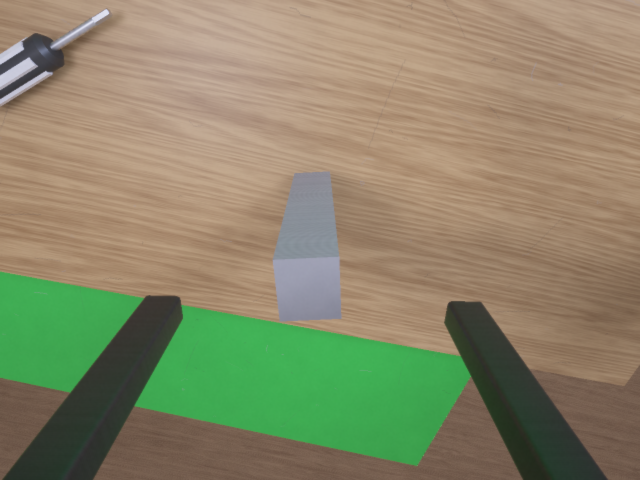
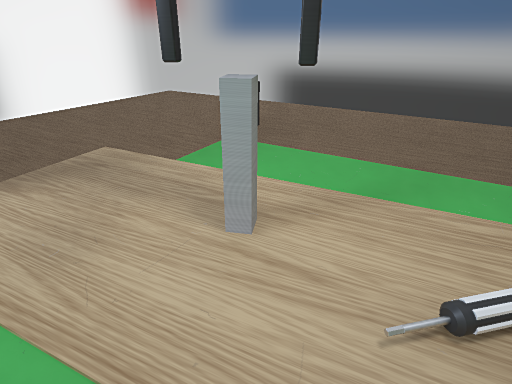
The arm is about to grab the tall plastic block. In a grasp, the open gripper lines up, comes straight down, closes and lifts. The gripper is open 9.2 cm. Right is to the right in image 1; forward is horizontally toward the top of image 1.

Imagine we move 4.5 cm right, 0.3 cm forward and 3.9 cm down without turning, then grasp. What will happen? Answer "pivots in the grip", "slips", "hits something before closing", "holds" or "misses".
hits something before closing

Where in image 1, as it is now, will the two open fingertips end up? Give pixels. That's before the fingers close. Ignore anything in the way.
(312, 252) and (519, 256)
